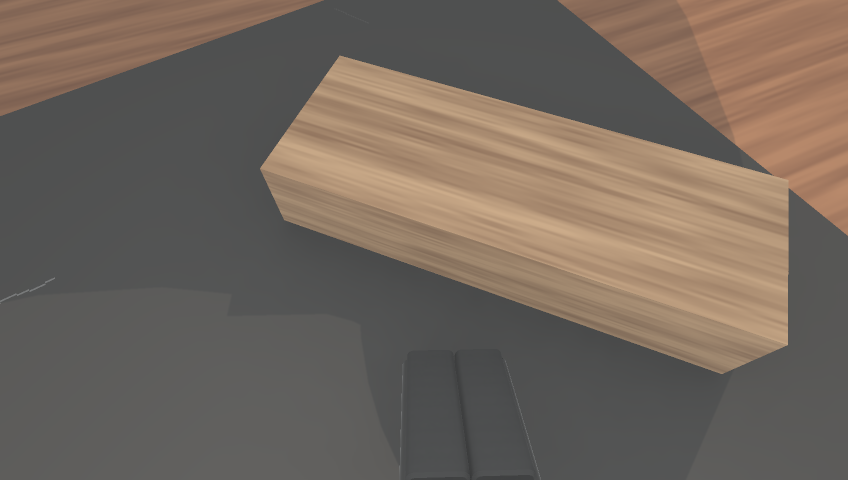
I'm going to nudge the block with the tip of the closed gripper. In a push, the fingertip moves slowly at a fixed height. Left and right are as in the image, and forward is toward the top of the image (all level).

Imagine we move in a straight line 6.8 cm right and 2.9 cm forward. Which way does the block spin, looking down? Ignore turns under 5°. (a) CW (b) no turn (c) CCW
c
